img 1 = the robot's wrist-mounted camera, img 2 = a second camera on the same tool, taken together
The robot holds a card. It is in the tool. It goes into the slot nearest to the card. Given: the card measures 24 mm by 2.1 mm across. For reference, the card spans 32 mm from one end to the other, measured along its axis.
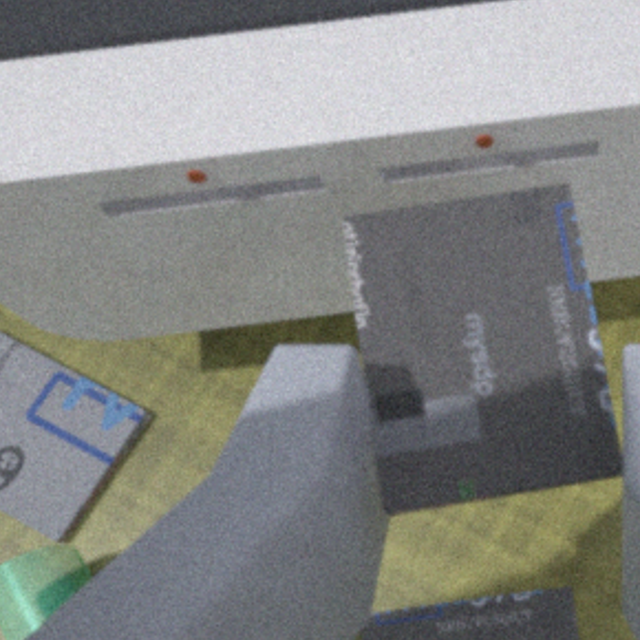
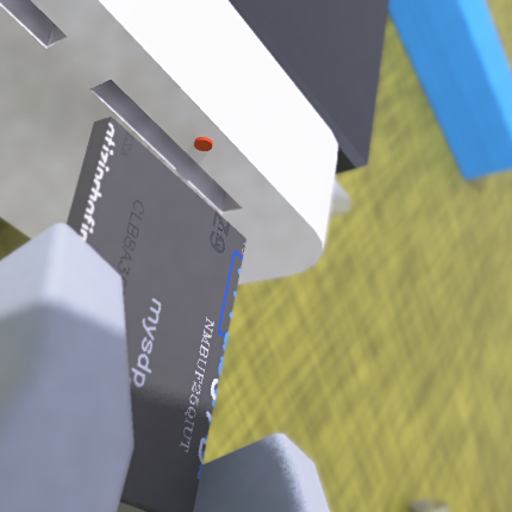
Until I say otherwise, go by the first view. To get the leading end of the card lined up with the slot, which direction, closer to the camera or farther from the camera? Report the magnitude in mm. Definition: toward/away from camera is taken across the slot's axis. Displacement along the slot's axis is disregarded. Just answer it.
farther, 5.0 mm
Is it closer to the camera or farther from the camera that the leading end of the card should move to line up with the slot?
farther
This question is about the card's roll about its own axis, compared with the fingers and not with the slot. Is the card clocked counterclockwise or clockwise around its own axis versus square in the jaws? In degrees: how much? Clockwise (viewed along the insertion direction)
clockwise, 3°
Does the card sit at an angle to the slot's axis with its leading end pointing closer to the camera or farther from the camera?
closer
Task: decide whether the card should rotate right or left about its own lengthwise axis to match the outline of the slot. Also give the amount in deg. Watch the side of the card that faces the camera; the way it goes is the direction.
left, 2°
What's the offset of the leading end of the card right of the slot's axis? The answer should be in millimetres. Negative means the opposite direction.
-3.9
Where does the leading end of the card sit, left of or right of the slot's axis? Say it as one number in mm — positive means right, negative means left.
-3.9
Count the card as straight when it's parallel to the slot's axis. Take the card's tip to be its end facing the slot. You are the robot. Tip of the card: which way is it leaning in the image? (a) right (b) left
b
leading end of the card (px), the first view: [457, 203]
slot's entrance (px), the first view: [489, 162]
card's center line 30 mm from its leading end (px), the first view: [502, 475]
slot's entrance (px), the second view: [172, 153]
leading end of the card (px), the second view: [177, 184]
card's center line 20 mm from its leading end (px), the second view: [135, 369]
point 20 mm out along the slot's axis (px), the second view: [134, 311]
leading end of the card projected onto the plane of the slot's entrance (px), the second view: [192, 120]
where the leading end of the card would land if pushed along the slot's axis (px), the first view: [451, 138]
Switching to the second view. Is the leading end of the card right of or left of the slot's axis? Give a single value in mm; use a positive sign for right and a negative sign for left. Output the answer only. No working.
+1.3
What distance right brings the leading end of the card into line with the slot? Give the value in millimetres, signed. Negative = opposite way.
-1.3
